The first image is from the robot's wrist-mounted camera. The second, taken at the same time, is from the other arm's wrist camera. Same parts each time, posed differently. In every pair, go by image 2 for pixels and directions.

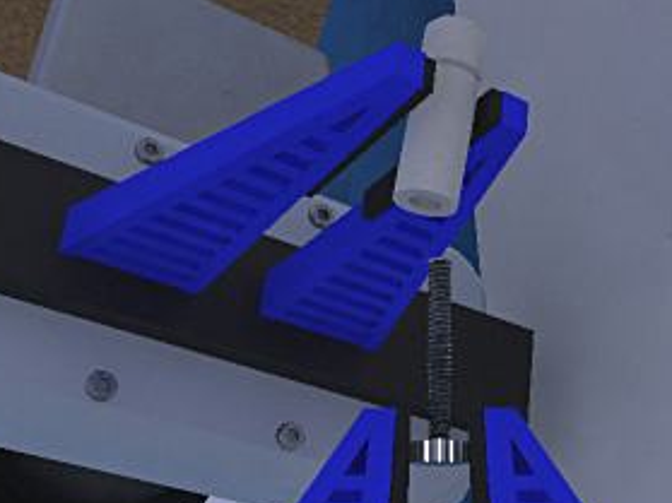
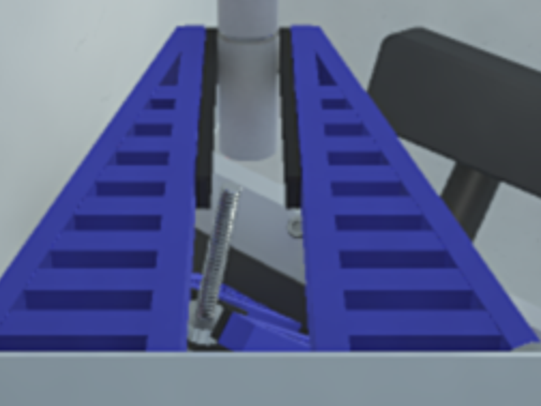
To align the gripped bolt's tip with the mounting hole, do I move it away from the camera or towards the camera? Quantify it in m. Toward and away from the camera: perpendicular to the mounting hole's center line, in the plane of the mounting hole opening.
0.0019 m towards
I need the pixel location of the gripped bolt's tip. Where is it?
[231, 186]

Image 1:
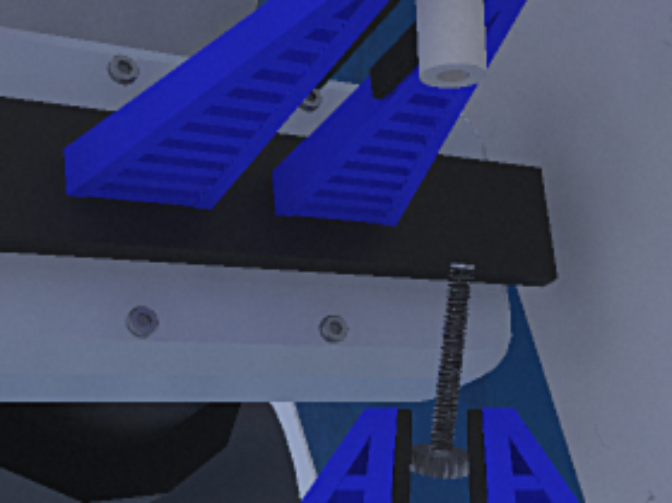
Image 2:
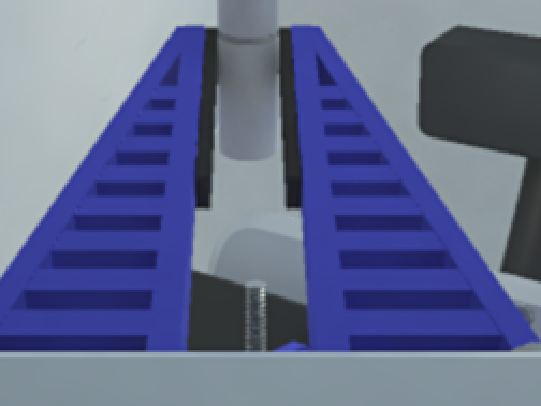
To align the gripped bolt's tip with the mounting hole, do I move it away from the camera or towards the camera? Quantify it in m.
0.0017 m towards
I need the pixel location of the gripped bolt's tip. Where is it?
[255, 283]
